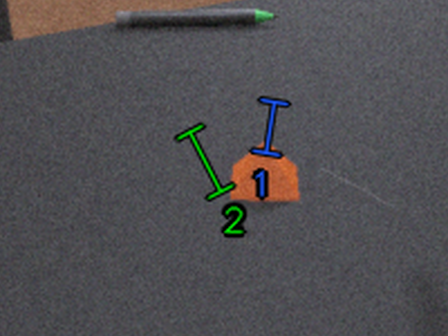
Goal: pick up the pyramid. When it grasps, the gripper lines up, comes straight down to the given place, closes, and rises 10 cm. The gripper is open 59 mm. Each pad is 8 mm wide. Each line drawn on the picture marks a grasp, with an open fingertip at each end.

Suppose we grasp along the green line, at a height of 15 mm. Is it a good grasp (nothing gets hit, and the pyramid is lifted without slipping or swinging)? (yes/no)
no
